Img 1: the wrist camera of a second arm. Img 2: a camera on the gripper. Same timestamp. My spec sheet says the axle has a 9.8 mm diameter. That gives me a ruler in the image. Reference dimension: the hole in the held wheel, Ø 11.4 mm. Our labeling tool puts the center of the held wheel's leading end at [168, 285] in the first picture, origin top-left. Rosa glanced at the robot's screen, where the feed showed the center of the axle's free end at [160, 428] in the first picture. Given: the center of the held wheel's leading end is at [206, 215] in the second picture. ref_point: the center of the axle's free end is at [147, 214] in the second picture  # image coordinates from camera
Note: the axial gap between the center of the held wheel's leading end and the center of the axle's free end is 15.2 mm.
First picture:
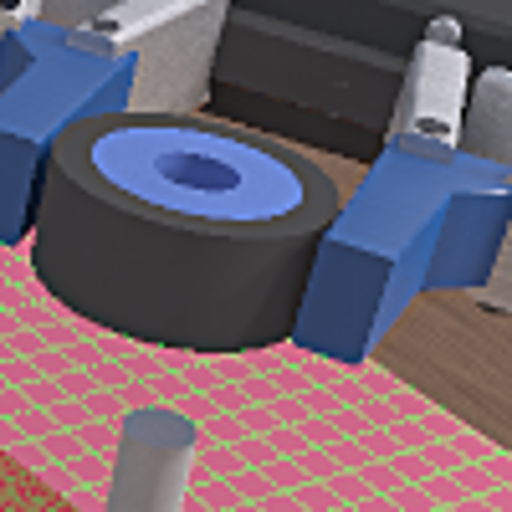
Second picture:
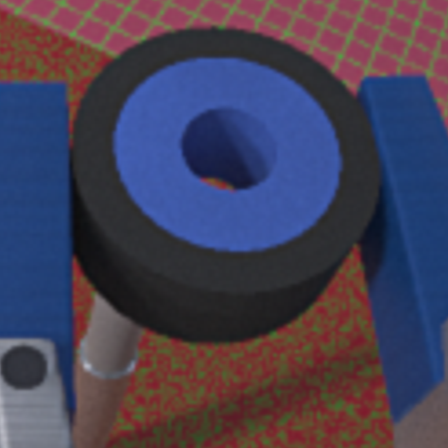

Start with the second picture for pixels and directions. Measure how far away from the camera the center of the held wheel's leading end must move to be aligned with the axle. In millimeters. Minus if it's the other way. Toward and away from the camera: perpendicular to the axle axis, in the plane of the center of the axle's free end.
7.1
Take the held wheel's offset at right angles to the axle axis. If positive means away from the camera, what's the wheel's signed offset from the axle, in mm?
-7.1 mm
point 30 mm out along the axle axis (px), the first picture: [206, 220]
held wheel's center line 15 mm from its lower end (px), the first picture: [194, 179]
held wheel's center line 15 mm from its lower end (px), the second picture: [227, 153]
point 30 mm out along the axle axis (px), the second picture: [179, 87]
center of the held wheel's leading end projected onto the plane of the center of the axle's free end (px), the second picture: [186, 269]
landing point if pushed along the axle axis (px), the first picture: [147, 384]
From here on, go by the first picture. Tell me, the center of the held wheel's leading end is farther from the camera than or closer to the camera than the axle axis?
farther
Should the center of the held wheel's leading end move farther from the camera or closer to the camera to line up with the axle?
closer
